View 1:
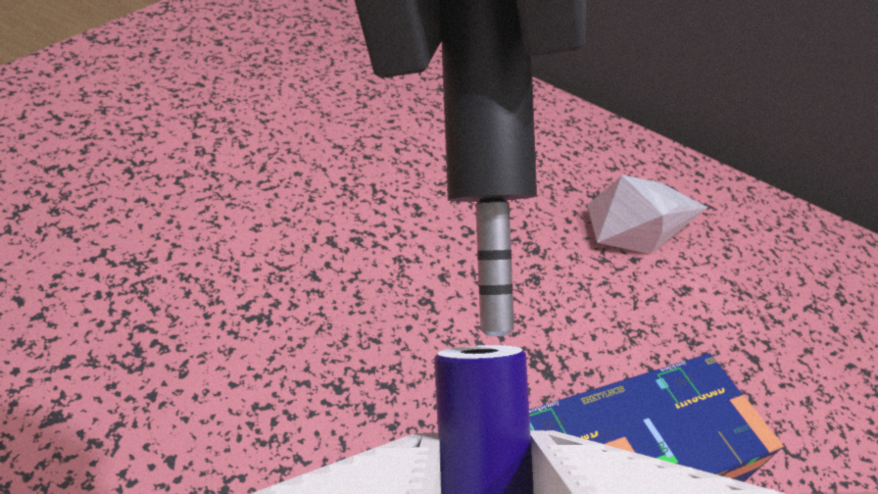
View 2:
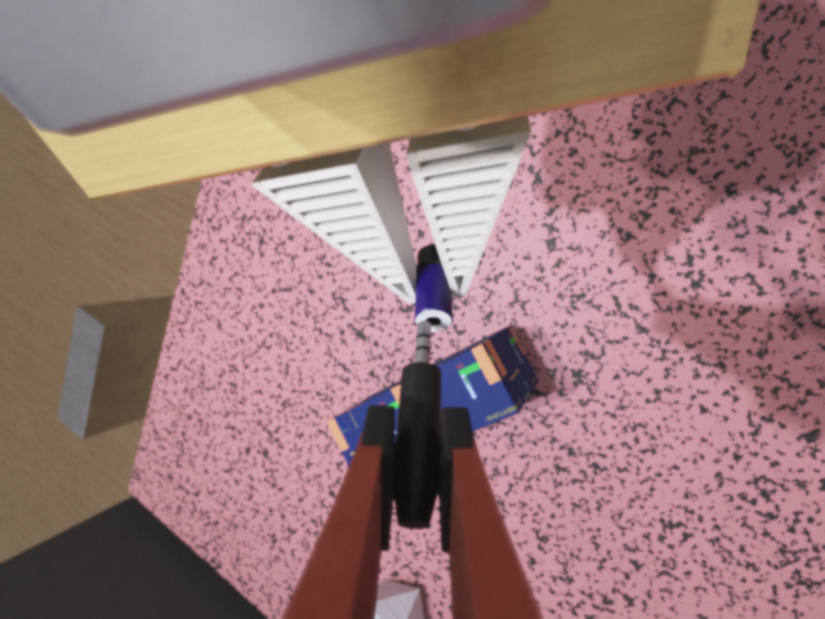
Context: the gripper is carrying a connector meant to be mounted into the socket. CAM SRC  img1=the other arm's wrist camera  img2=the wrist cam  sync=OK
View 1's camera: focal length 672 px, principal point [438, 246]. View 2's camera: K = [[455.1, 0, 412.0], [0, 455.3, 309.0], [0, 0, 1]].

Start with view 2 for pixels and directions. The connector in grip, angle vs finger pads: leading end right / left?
Right
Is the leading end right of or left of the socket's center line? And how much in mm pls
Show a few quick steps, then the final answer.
Leading end at [424, 323], socket at [433, 321]
Gap along the axis ≈ 1.9 mm
Pushed straight in, it lands at [424, 317]
Its miss has a component of 9.1 px left
Scale that way ≈ 4.0 px/mm
Offset = 9.1 / 4.0 = 2.3 mm
=> 2.3 mm left
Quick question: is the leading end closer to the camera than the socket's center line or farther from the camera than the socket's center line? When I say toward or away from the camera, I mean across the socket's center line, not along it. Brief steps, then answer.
View 2: leading end at [424, 323], socket at [433, 321]
View 1: leading end at [497, 334], socket at [479, 351]
Let g be the gap along the axis, d the offset away from view 2's camera, and s the offset to the right in view 2
s ≈ -2.3 mm
In view 2 it looks 0.6 mm out along the axis: 0.8 g + 0.59 d + 0.01 s = 0.6
In view 1 it looks 1.7 mm out along the axis: 0.99 g + 0.14 d + 0.03 s = 1.7
Solving: g = 2.0 mm, d = -1.7 mm
=> Closer
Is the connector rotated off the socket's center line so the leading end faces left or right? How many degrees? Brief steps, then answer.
Leading end at [424, 323]
30 mm back along its center line: [418, 440]
If it were straight, that would be at [420, 441]
The difference has a component of 2.6 px left
At about 4.87 px/mm, that's 2.6 / 4.87 = 0.5 mm
Its rear end leans asin(0.5 / 30) = 1° that way, so its leading end points right
=> 1° right
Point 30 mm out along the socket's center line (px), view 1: [464, 69]
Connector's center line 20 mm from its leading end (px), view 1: [489, 140]
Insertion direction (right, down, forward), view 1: [0.05, 1.00, -0.02]
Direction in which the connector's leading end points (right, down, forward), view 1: [0.04, 1.00, 0.00]
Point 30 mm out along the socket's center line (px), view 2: [431, 435]
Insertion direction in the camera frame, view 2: [0.04, -0.79, 0.61]
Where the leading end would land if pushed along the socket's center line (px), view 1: [498, 353]
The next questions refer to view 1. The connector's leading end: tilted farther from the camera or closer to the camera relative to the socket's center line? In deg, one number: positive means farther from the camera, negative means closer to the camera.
1
